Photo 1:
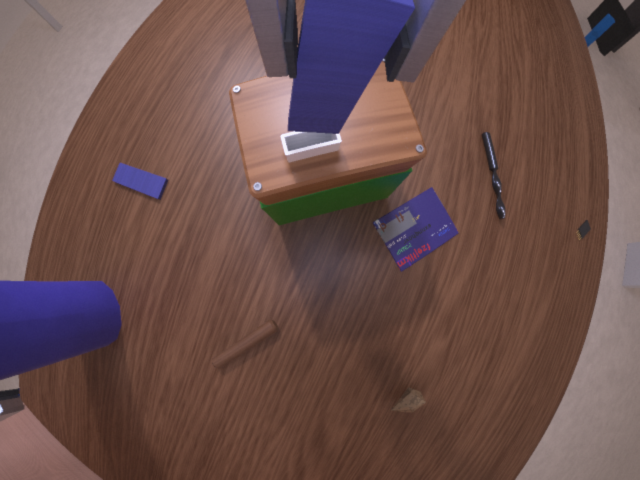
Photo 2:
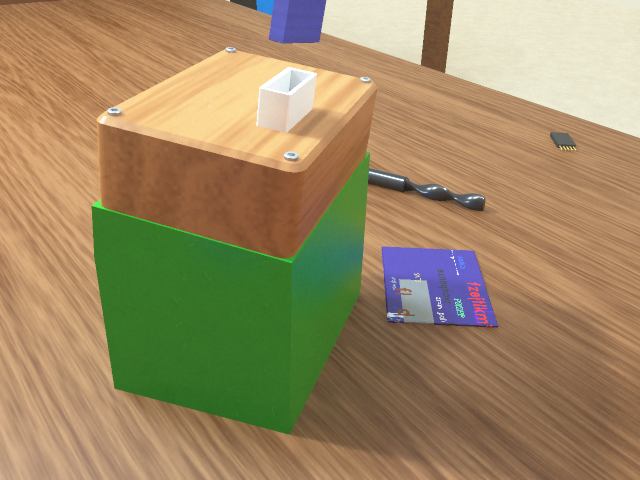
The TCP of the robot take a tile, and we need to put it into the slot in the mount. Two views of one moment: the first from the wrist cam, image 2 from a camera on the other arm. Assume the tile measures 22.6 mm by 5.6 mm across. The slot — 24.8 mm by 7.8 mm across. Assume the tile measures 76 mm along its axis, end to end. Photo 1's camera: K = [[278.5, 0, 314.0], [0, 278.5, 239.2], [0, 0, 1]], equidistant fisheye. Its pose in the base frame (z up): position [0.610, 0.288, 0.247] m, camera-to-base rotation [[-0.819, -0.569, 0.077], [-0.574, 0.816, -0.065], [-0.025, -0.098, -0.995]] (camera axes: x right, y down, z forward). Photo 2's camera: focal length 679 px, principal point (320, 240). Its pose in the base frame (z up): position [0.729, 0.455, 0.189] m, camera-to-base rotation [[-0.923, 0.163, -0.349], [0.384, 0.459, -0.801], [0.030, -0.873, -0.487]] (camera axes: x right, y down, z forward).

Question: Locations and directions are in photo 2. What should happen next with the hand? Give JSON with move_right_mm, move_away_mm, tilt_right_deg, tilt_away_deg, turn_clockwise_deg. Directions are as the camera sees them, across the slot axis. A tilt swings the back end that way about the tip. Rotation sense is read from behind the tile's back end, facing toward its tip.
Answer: {"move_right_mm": -0.4, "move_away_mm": -1.2, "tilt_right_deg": -3, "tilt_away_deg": -8, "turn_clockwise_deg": -15}
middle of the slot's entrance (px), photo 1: (310, 138)
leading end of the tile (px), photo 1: (313, 127)
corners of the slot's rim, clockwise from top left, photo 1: (284, 137), (333, 125), (337, 139), (287, 151)
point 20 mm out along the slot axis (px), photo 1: (310, 121)
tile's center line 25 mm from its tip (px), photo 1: (322, 99)
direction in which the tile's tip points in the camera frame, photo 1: [-0.14, 0.03, 0.99]
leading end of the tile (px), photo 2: (294, 41)
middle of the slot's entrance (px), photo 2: (289, 80)
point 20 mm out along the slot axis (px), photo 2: (295, 20)
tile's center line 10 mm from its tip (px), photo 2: (299, 10)
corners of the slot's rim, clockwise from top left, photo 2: (265, 87), (291, 69), (311, 73), (287, 92)
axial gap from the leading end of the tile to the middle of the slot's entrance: 13.1 mm
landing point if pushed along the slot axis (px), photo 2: (290, 79)
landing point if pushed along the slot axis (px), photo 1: (313, 137)

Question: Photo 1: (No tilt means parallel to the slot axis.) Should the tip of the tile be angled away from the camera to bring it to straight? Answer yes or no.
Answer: yes

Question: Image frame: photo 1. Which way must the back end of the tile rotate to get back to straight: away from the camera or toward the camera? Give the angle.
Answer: Toward the camera, 1.6°
